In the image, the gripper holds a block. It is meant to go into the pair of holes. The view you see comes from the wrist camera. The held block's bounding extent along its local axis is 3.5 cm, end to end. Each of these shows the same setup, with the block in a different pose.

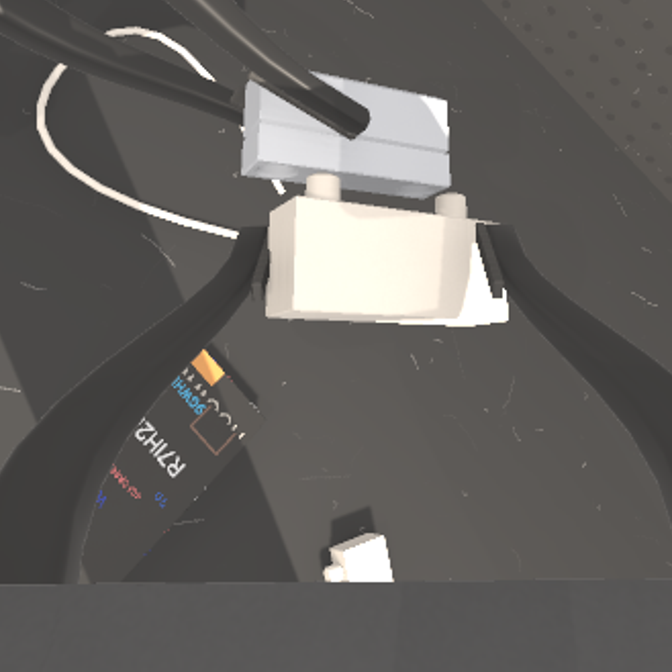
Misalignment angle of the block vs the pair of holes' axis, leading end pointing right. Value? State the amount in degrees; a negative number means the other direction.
0
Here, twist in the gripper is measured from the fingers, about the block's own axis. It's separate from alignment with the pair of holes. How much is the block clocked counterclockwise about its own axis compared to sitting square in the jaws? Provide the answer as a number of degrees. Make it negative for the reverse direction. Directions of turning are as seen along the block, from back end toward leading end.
-30
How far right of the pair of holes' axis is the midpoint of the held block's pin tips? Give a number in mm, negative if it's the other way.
11
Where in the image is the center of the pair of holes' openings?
(349, 181)

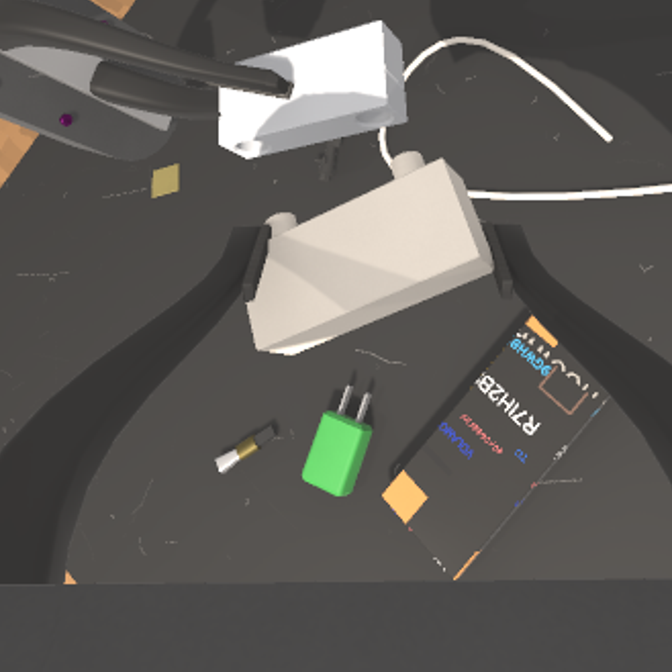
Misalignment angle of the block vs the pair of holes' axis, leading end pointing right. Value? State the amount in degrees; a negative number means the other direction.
-13
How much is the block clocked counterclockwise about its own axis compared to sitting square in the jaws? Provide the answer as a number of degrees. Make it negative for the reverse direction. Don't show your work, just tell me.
24
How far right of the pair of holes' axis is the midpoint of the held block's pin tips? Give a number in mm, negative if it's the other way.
8
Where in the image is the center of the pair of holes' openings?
(310, 134)

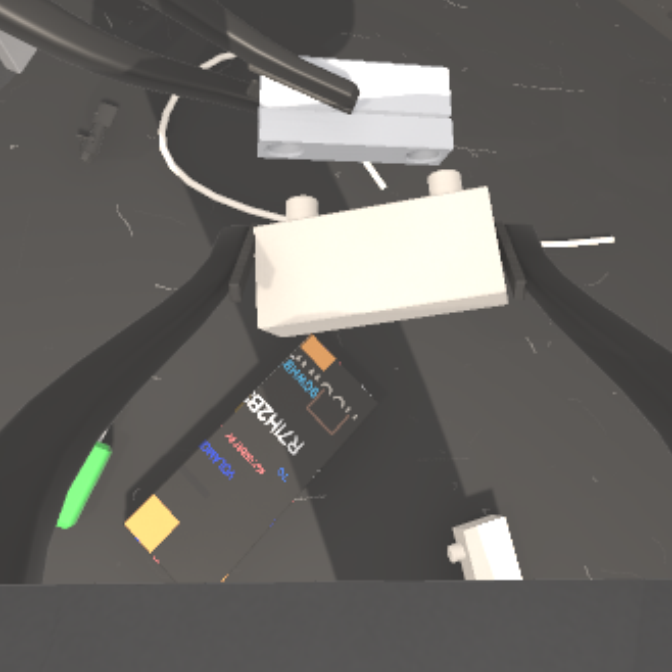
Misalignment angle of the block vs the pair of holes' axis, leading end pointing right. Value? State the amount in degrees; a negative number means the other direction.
-4
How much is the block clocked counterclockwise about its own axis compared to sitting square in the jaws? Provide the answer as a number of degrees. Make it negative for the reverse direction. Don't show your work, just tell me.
12
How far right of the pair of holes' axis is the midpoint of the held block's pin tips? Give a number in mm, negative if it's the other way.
4
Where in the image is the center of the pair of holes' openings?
(355, 153)

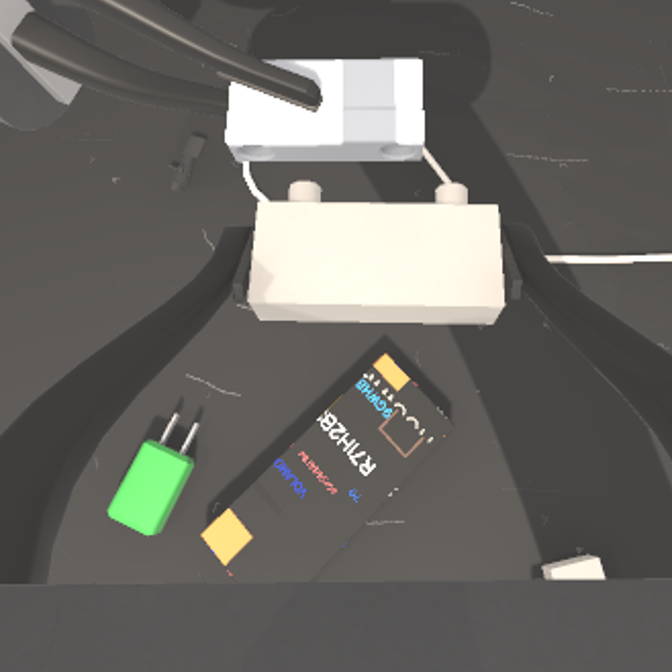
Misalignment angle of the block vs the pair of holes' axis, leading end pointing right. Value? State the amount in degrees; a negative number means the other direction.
1
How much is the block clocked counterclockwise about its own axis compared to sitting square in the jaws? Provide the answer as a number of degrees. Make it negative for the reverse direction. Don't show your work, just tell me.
0
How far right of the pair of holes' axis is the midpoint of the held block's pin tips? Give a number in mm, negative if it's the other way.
14
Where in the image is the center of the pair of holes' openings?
(326, 152)
